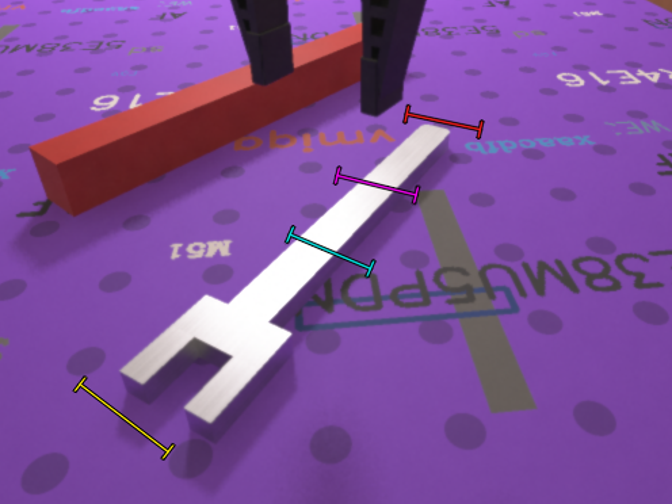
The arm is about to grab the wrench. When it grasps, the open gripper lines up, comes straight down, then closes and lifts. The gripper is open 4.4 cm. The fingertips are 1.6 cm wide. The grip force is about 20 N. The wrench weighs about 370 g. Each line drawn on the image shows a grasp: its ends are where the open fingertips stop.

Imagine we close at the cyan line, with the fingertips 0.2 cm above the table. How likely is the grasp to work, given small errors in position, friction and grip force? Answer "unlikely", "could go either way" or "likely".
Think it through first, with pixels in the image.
Open fingertips: (290, 234) and (370, 268)
Way in: clear.
The fingers overlap it by 0.8 cm from their tips.
Width at the pads: 1.8 cm
Once gripped, the pads press on it head-on.
Weight: about 370 g
Center of mass: (330, 242), 0.3 cm horizontally from the middle of where it's gripped
The pads can hold that.
Answer: likely
